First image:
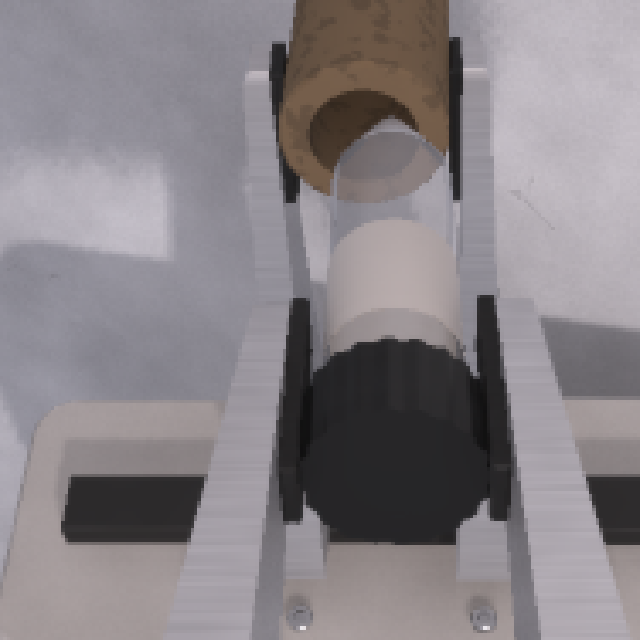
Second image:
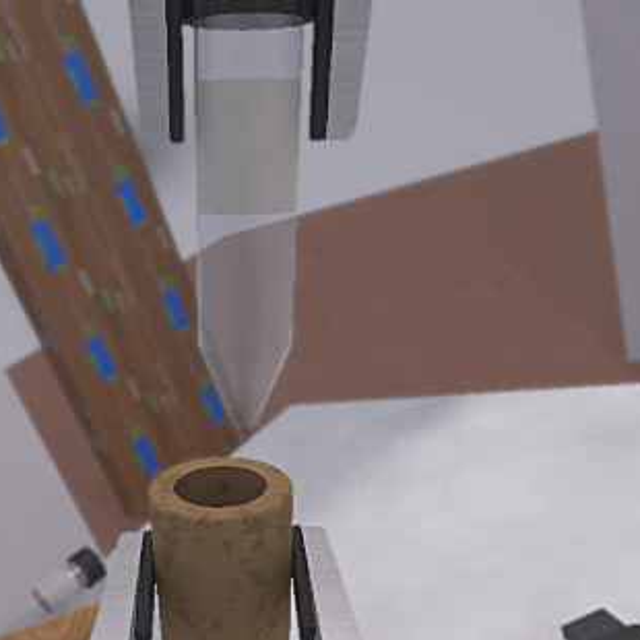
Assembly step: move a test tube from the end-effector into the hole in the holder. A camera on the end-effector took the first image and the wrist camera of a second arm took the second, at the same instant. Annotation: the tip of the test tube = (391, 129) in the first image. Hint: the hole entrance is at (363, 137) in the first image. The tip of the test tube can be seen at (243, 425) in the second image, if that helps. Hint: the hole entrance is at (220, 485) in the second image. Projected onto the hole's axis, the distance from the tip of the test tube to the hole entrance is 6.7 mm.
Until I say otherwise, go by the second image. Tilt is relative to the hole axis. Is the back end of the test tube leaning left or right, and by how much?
Right, 2°
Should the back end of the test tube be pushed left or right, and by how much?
Left, 2°
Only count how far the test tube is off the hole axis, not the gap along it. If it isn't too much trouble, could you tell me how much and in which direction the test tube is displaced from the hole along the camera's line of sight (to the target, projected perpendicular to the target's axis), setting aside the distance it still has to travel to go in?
5.8 mm away from the camera
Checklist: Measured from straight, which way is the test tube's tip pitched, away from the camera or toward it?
The tip is pitched 5° toward the camera.
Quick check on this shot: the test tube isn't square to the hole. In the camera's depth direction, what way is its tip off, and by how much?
Toward the camera, 5°
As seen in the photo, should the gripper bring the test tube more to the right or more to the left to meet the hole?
It should bring it more to the left.
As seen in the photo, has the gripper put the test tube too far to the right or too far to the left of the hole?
It has put it too far to the right.
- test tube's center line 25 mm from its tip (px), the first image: (392, 254)
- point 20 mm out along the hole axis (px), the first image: (356, 242)
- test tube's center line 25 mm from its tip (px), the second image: (246, 238)
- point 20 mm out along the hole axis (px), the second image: (215, 347)
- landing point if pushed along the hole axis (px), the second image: (244, 467)
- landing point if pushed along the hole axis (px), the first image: (392, 96)
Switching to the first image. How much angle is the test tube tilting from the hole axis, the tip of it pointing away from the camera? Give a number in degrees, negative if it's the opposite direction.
5
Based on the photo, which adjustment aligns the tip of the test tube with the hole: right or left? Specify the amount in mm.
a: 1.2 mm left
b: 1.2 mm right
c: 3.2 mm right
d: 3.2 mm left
d
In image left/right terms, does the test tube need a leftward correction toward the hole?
Yes
